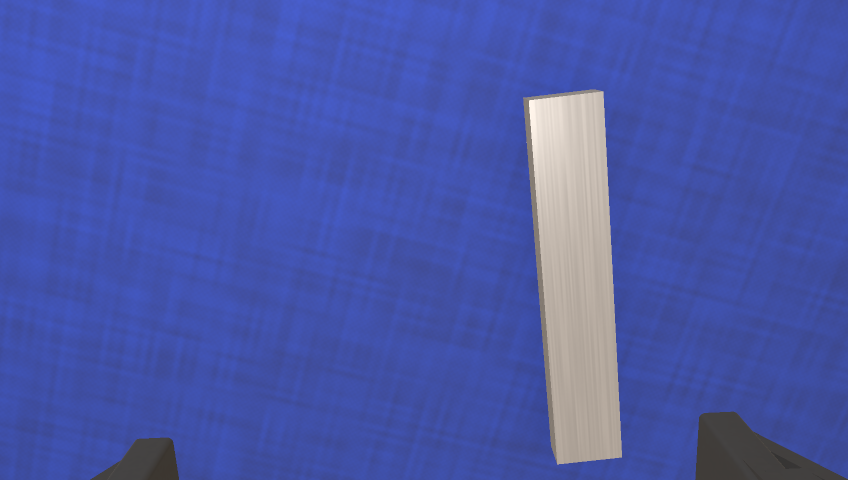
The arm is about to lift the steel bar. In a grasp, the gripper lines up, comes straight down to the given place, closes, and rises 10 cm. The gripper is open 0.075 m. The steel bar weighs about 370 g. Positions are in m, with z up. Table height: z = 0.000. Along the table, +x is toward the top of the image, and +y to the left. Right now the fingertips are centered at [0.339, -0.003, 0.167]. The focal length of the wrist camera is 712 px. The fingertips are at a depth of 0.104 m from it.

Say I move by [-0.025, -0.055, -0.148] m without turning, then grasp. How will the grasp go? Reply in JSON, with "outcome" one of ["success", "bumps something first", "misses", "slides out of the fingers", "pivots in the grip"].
{"outcome": "misses"}
